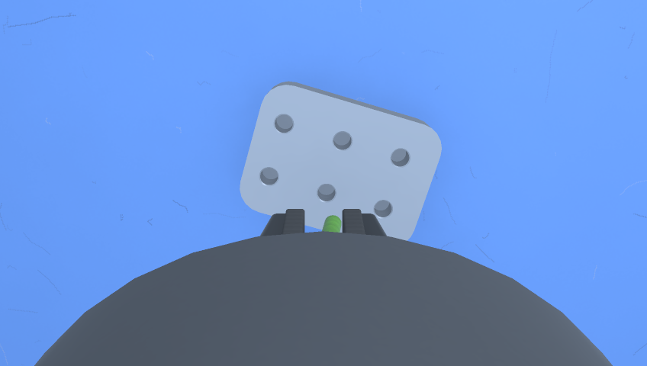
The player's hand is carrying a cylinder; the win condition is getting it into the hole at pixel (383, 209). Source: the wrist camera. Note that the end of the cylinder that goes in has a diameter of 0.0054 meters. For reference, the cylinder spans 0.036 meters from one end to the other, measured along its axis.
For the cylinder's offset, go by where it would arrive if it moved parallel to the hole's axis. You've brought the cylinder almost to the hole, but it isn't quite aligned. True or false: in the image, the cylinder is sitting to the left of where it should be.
True
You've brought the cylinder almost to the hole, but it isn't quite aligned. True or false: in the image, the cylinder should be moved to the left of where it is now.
False
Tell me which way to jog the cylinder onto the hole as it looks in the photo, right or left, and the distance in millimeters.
Right, 17 millimeters
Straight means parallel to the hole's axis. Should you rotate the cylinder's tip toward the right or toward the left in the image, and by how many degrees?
Toward the left, 5°
